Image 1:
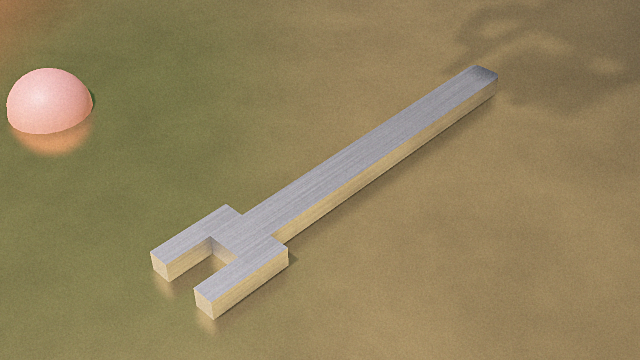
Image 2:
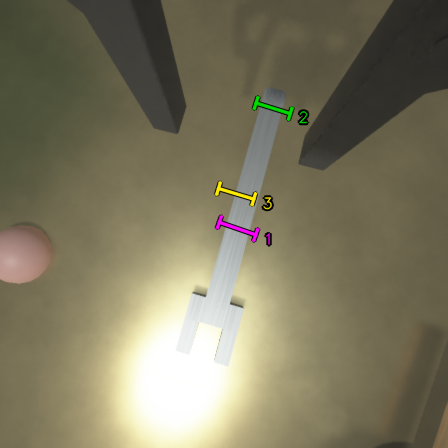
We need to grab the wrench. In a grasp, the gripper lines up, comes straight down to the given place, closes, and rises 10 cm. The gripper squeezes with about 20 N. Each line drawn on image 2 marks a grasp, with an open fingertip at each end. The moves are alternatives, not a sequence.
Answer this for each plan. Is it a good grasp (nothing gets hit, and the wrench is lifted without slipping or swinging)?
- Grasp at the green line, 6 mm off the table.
No.
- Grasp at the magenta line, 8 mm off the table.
Yes.
